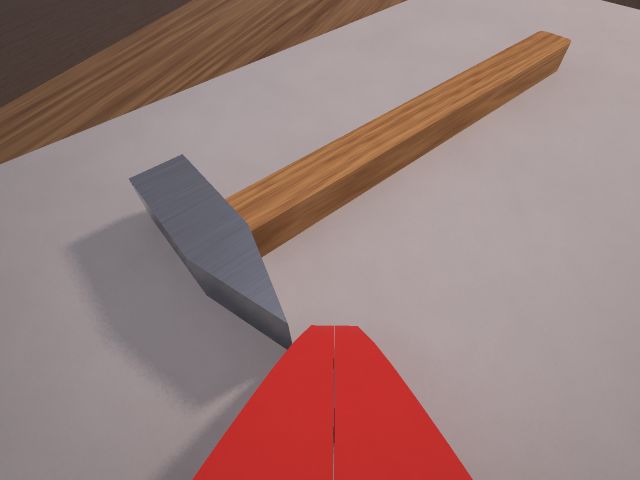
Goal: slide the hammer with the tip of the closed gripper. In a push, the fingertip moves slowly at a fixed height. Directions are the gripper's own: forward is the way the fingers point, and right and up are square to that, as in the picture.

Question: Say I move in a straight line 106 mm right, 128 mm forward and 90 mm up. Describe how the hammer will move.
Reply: It slides along with almost no turn.
